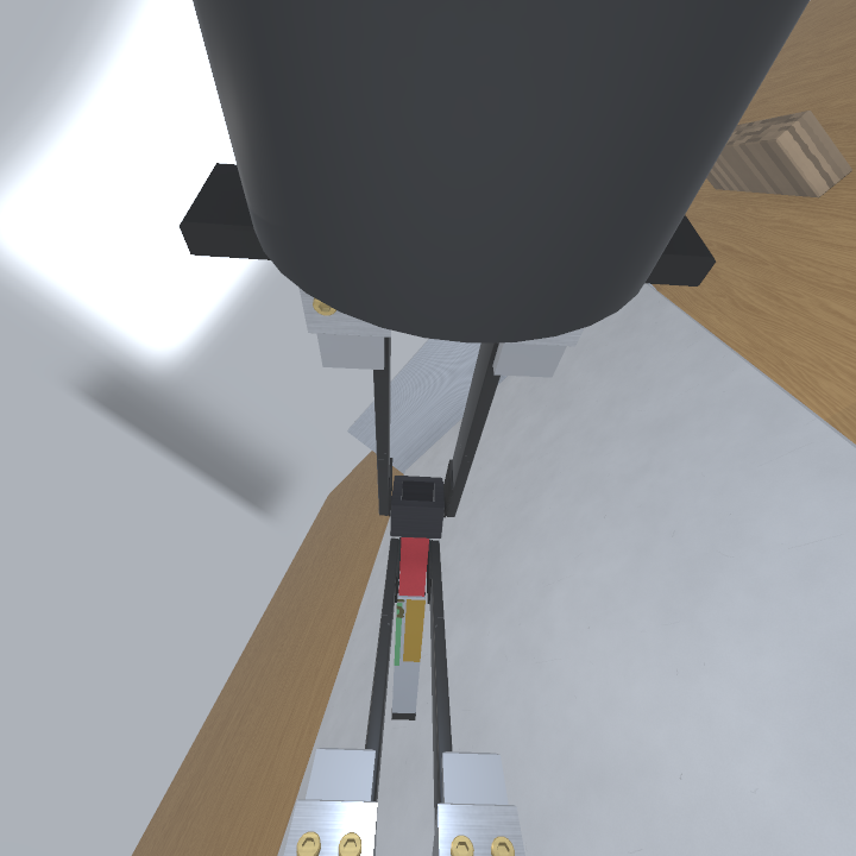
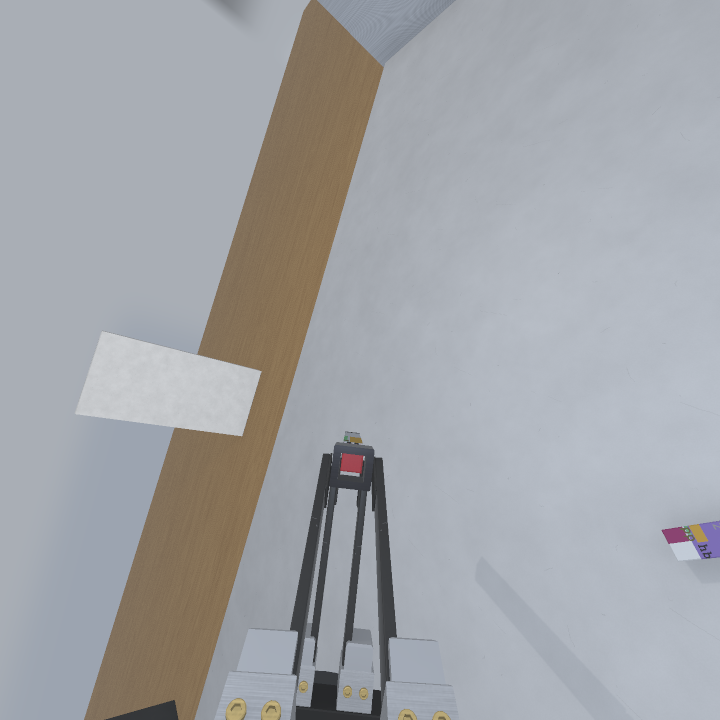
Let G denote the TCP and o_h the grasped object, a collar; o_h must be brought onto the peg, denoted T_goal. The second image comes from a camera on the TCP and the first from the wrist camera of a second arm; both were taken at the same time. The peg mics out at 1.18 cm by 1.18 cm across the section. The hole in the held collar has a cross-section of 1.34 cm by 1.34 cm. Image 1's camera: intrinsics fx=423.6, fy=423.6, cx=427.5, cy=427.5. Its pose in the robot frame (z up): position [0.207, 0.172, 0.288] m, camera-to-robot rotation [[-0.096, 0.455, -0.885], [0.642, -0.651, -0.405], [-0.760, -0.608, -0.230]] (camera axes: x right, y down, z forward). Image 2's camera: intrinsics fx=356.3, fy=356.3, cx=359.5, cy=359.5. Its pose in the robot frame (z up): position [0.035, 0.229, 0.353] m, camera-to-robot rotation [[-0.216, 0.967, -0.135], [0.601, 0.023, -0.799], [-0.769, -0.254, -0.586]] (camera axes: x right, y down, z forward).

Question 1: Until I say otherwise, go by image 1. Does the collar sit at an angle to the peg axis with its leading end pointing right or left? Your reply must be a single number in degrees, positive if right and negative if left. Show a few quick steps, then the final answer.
Leading end at (416, 521)
10 mm back along its center line: (417, 502)
If it were straight, that would be at (417, 502)
The difference has a component of 0.0 px left
At about 2.39 px/mm, that's 0.0 / 2.39 = 0.0 mm
Its back end leans asin(0.0 / 10) = 0° that way
Answer: 0

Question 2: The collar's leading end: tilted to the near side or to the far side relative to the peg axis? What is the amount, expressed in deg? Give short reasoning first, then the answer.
Leading end at (416, 521)
10 mm back along its center line: (417, 502)
If it were straight, that would be at (417, 502)
The difference has a component of 0.0 px to the far side
At about 1.48 px/mm, that's 0.0 / 1.48 = 0.0 mm
Its back end leans asin(0.0 / 10) = 0° that way
Answer: 0°

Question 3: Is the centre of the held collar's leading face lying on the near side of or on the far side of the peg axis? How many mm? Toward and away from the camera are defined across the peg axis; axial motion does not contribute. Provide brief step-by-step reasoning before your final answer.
Leading end at (416, 521), peg at (416, 521)
Gap along the axis ≈ 0.6 mm
Pushed straight on, it lands at (416, 522)
Its miss has a component of 1.2 px to the near side
Scale that way ≈ 1.53 px/mm
Offset = 1.2 / 1.53 = 0.8 mm
Answer: near side, 0.8 mm

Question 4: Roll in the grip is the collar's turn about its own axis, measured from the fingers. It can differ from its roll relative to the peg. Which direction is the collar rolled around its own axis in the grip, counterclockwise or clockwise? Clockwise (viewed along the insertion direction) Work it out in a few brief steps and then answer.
Across its leading end, its midline runs from (391, 520) to (440, 522)
Square in the fingers, that would run from (391, 520) to (440, 521)
So it's rolled about 2° clockwise
Answer: clockwise

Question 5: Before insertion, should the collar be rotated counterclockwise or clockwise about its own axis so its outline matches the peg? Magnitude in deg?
0°
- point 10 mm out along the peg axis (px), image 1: (417, 502)
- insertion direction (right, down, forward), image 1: [-0.06, 0.88, 0.46]
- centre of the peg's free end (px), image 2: (352, 461)
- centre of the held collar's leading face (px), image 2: (352, 463)
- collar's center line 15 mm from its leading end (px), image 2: (352, 467)
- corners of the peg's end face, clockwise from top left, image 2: (344, 451), (362, 453), (360, 472), (341, 469)
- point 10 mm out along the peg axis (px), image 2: (352, 464)
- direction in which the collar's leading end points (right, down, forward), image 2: [-0.03, 0.13, 0.99]
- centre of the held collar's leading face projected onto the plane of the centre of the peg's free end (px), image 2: (352, 462)
